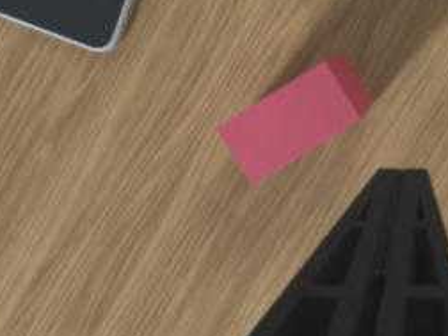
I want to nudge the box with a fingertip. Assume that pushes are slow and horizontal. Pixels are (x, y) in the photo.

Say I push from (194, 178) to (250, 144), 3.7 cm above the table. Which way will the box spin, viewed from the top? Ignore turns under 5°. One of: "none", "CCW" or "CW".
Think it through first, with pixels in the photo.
In the photo, it goes mostly right.
The center of mass is at (301, 114). Projected to the push's height, it's at (296, 117).
The push's line passes through the center of mass.
Pushing right, through the center of mass, slides it with almost no turn.
Answer: none
